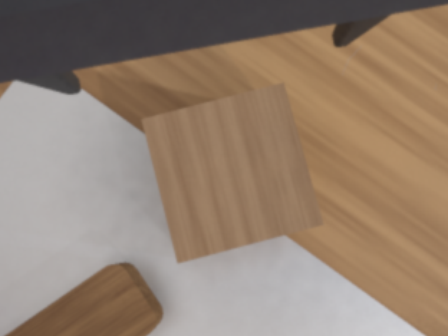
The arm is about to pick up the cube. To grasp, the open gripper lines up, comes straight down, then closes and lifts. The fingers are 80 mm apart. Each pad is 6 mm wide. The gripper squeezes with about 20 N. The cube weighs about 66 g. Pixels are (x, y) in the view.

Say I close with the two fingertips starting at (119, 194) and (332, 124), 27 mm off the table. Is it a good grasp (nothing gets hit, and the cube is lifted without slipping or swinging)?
Yes
